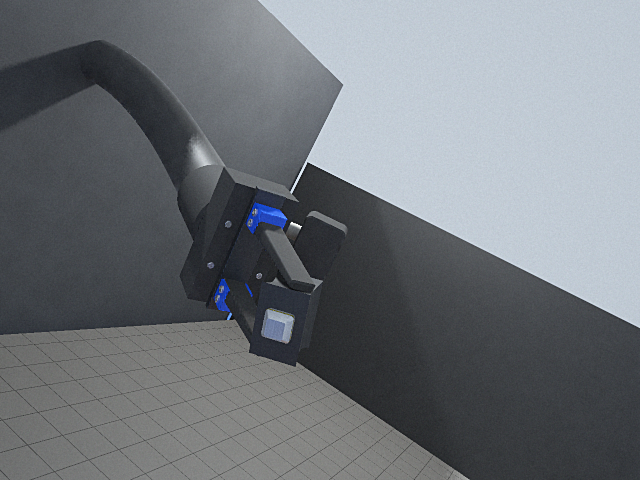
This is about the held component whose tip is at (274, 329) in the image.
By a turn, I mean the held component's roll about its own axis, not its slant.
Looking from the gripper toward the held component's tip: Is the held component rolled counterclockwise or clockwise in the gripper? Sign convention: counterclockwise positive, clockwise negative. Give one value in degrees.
-13.4

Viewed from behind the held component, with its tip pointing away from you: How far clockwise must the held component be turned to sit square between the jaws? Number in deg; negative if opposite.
-13.4

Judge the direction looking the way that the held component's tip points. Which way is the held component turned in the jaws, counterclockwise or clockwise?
Clockwise
